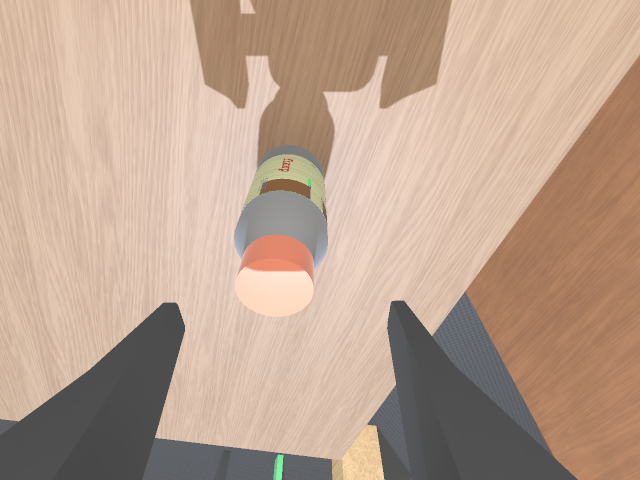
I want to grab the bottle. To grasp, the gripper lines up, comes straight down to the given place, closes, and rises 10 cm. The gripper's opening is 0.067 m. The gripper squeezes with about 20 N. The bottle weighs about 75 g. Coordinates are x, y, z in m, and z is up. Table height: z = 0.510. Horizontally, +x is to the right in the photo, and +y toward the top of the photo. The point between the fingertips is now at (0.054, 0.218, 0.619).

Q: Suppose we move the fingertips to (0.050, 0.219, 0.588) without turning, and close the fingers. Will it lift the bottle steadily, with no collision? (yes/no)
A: yes

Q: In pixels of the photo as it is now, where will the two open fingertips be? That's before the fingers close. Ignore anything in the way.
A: (195, 252) and (363, 250)

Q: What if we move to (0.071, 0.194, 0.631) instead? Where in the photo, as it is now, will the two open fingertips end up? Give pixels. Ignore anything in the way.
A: (237, 391) and (437, 388)

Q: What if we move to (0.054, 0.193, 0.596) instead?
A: (213, 314) and (371, 312)

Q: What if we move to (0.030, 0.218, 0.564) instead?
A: (167, 224) and (313, 224)

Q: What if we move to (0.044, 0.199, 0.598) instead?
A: (184, 307) and (350, 306)
